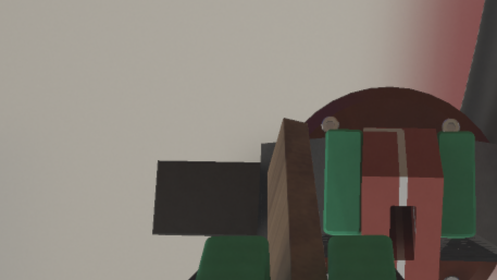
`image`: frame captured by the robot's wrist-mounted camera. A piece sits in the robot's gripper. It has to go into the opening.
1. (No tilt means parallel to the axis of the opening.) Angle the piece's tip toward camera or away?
toward

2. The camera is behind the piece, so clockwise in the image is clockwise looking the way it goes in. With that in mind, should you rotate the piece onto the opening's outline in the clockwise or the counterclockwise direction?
Rotate it in the counterclockwise direction.

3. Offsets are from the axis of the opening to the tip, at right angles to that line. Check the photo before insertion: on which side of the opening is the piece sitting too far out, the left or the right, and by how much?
The left, 20.6 mm

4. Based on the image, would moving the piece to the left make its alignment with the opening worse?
Yes

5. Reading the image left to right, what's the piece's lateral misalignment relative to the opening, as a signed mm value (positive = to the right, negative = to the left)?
-20.6 mm

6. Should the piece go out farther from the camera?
Yes

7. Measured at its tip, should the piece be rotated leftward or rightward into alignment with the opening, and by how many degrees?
Rightward, 7°

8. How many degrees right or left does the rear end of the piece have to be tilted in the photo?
7° left.
